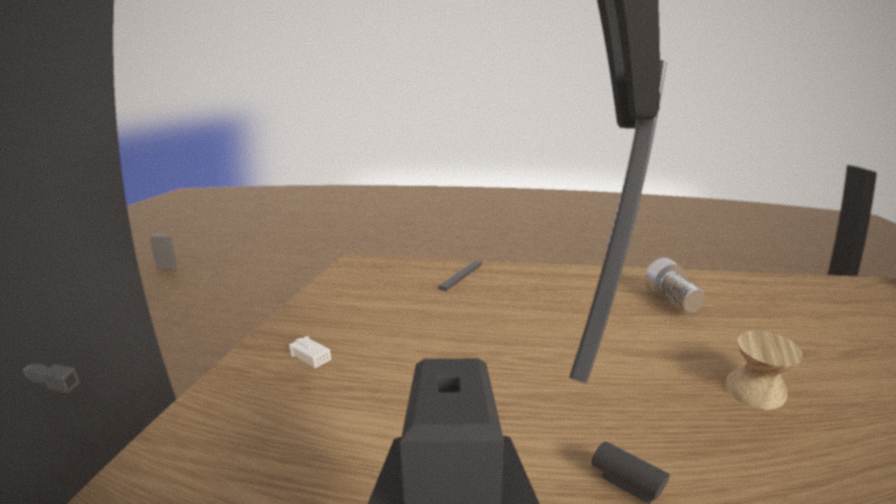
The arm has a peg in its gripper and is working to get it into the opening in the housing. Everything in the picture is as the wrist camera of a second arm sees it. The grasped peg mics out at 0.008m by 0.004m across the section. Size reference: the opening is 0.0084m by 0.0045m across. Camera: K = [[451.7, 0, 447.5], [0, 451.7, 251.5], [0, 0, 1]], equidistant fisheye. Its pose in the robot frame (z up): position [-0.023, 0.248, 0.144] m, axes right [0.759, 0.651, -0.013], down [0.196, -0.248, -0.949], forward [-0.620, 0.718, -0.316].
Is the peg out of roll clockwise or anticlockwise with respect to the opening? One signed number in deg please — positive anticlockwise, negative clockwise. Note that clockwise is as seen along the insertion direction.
-19
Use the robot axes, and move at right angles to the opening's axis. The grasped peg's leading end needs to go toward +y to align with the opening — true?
no
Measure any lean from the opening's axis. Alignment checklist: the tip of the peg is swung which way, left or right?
left
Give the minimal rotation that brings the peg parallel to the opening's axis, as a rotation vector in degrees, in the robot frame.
[10, -11, 3]
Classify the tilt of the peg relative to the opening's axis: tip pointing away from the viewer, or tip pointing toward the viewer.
toward
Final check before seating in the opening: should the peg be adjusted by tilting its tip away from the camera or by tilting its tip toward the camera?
It should be adjusted by tilting its tip 3° away from the camera.
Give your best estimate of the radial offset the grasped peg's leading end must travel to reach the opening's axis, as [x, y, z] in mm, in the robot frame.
[-21.3, -17.2, -0.3]
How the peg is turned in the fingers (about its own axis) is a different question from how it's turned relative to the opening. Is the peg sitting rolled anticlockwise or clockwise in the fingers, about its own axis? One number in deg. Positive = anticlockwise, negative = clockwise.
-10
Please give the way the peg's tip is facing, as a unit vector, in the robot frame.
[-0.06, -0.33, -0.94]
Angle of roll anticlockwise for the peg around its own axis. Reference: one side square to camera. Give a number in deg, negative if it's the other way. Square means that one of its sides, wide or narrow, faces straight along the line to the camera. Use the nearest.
3
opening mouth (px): (448, 383)
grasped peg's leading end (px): (578, 375)
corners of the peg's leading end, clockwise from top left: (570, 368), (588, 373), (587, 384), (568, 378)
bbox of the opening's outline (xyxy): [437, 376, 459, 392]
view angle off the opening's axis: 67 deg
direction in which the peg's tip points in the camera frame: [-0.25, 0.96, 0.09]
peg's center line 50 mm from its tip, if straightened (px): (583, 132)
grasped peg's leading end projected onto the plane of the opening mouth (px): (578, 380)
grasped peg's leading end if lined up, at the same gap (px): (448, 379)
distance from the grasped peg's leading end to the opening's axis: 2.74 cm
